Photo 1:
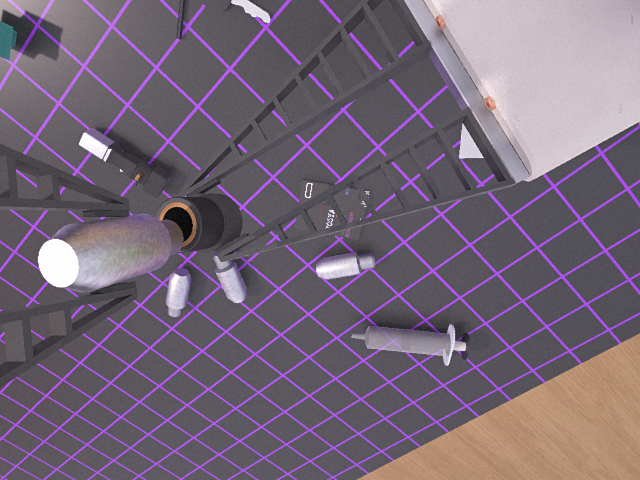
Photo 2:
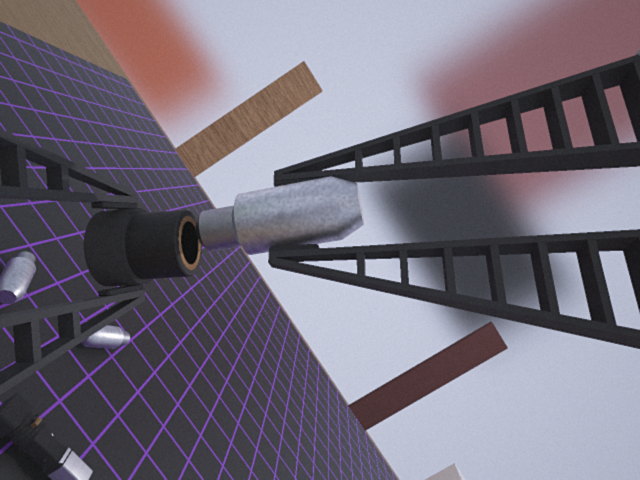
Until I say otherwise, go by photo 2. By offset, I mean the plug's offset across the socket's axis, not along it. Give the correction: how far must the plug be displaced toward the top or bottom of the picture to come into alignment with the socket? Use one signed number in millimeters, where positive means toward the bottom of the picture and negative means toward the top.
+3.0 mm

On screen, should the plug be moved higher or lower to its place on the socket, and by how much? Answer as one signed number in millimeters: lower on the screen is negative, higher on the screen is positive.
-3.0 mm

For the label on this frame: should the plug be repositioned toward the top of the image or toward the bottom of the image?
Bottom

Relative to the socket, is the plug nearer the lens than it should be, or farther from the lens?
Farther

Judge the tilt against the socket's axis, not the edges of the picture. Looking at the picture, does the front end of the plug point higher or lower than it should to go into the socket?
lower

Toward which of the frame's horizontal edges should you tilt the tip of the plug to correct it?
Toward the top edge

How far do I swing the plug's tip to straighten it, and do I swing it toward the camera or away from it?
2°, toward the camera

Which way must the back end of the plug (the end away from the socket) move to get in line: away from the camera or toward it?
Away from the camera
